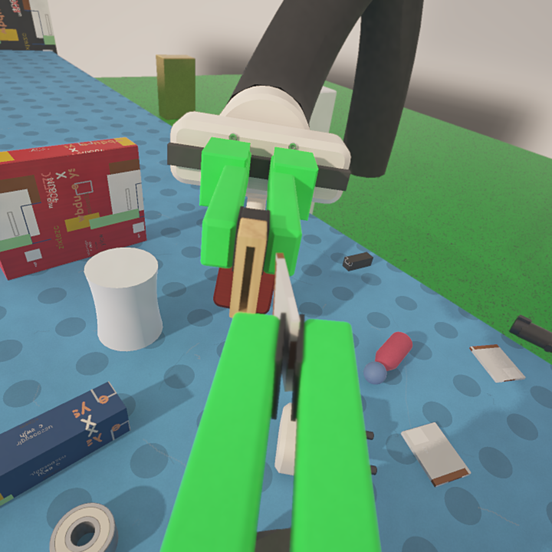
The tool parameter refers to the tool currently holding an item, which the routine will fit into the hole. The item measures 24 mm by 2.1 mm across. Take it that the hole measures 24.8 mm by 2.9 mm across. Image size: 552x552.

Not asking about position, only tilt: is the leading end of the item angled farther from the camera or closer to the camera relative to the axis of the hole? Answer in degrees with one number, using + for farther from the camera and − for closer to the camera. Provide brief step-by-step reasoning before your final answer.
Leading end at (277, 286)
30 mm back along its center line: (290, 353)
If it were straight, that would be at (278, 350)
The difference has a component of 2.6 px farther from the camera
At about 3.02 px/mm, that's 2.6 / 3.02 = 0.9 mm
Its back end leans asin(0.9 / 30) = 2° that way, so its leading end points closer to the camera
Answer: -2
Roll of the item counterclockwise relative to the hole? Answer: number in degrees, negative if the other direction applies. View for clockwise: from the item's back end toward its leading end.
6
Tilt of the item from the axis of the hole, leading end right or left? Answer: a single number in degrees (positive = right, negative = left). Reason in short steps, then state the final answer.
Leading end at (277, 286)
30 mm back along its center line: (290, 353)
If it were straight, that would be at (278, 350)
The difference has a component of 12.9 px right
At about 3.99 px/mm, that's 12.9 / 3.99 = 3.2 mm
Its back end leans asin(3.2 / 30) = 6° that way, so its leading end points left
Answer: -6
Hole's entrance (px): (246, 281)
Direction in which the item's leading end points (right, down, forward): [-0.11, -0.56, 0.82]
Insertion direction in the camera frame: [-0.01, -0.54, 0.84]
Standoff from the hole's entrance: 2.7 mm
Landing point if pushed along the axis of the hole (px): (277, 281)
